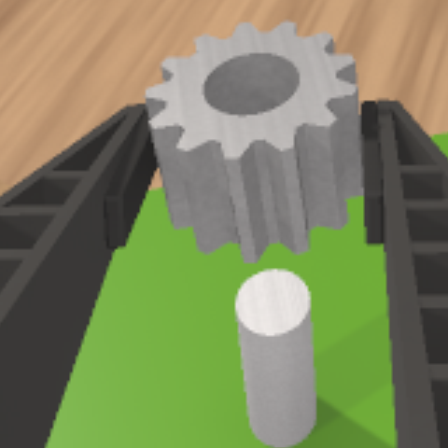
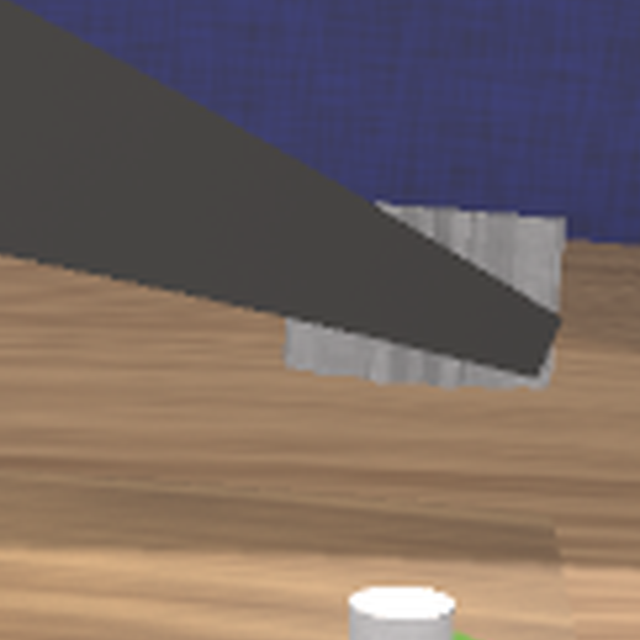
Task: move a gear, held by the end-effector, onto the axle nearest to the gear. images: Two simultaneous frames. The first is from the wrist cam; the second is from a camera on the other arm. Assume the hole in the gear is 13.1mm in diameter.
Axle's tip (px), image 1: (272, 301)
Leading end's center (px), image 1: (267, 181)
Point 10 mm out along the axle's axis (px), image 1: (269, 258)
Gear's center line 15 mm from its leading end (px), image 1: (253, 97)
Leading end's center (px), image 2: (416, 372)
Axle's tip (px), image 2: (401, 601)
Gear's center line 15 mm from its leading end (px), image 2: (427, 232)
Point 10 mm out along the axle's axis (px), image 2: (404, 514)
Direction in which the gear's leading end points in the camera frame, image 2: [-0.07, 0.95, 0.30]
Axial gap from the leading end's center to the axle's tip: 26 mm
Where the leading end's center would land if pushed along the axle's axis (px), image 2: (408, 603)
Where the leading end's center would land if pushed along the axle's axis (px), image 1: (277, 298)

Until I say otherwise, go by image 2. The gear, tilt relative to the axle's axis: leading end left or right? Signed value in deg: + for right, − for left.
-2

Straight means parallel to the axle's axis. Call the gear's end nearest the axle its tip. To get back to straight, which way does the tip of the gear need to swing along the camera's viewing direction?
Away from the camera

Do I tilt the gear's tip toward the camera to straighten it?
No.
